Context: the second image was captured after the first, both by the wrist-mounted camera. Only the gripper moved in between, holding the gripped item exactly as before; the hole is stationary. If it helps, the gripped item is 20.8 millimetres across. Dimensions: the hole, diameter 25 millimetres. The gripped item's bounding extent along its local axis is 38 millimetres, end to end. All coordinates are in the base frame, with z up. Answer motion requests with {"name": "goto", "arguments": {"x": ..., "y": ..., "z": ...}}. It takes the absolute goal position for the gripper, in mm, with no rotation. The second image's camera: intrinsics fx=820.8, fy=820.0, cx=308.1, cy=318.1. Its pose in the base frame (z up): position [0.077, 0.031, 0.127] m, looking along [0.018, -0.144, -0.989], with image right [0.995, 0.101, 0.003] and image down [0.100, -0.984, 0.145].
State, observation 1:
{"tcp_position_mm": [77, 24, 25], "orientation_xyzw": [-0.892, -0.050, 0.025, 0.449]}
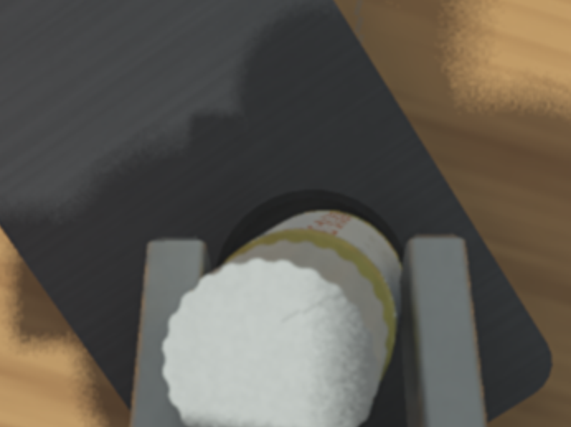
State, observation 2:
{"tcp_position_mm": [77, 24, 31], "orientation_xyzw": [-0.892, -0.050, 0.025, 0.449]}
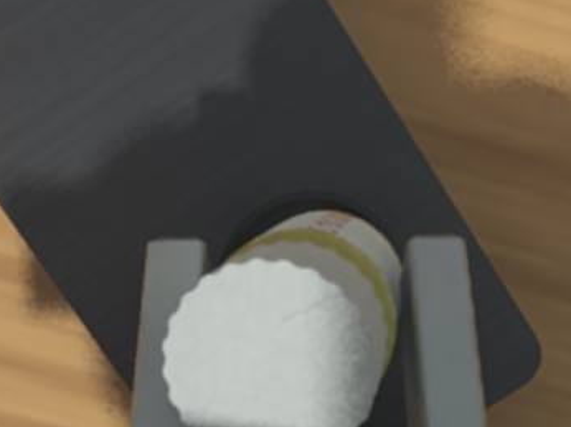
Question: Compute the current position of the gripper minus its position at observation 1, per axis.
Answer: [0, 0, 6]

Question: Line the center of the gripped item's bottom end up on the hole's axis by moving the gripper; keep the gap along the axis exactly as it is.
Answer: {"name": "goto", "arguments": {"x": 75, "y": 23, "z": 31}}

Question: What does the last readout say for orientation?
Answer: [-0.892, -0.050, 0.025, 0.449]

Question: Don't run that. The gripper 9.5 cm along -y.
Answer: {"name": "goto", "arguments": {"x": 77, "y": -71, "z": 31}}
